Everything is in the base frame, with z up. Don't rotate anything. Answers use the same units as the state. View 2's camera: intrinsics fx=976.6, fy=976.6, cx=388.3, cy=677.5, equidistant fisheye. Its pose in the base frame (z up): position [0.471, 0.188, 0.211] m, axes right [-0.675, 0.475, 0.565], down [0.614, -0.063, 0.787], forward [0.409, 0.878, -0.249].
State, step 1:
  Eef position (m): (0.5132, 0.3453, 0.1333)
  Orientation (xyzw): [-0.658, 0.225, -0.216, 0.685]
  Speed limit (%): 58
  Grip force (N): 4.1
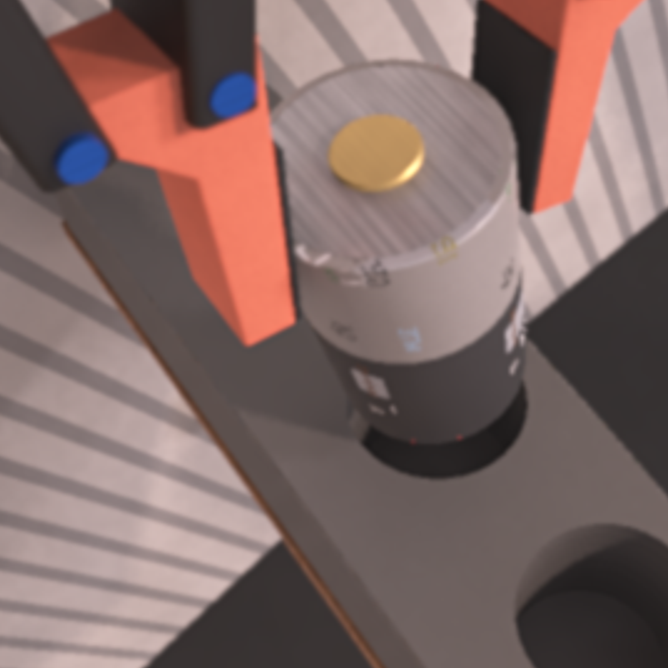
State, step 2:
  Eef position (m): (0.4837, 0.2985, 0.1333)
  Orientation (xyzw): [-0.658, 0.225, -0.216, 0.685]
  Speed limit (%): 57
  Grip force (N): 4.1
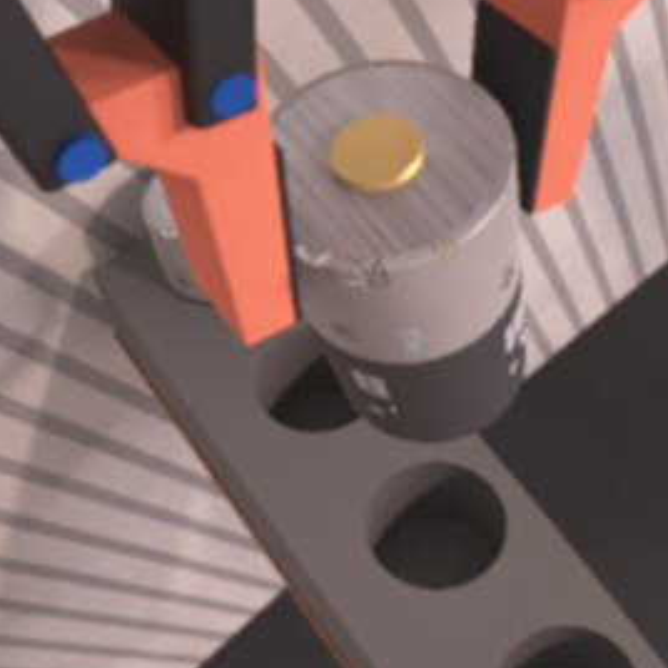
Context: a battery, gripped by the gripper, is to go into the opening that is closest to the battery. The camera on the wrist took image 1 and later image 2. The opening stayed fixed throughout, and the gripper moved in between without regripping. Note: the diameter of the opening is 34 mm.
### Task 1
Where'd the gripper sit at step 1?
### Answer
(0.5132, 0.3453, 0.1333)
